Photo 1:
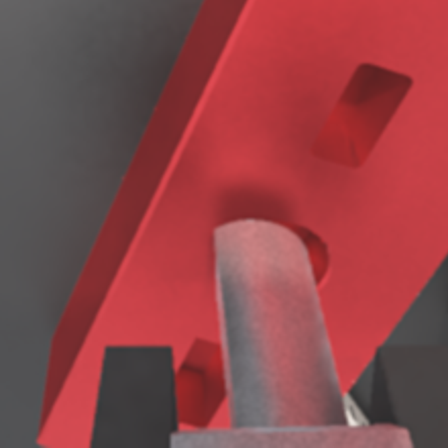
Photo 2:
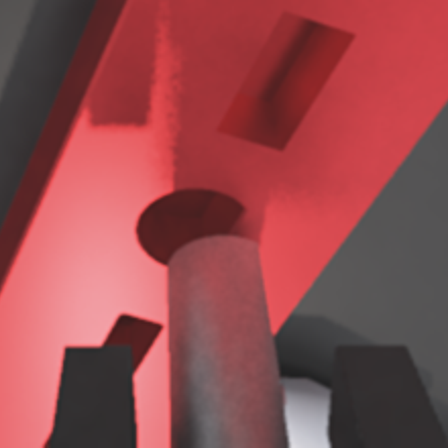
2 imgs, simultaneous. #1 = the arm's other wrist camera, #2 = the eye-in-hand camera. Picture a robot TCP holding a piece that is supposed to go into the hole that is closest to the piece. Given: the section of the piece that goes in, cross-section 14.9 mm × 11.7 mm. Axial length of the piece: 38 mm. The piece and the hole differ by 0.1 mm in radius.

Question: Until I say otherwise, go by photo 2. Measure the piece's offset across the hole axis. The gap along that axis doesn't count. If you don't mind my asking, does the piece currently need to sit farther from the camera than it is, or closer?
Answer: closer
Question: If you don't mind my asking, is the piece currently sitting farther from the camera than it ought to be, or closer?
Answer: farther
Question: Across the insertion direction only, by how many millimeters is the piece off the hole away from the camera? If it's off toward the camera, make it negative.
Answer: +4.4 mm
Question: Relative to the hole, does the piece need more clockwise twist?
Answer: Yes.
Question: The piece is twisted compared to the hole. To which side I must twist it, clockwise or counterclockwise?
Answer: Clockwise
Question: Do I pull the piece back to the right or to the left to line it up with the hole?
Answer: left
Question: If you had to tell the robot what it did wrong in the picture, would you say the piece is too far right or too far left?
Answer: I'd say it's too far right.
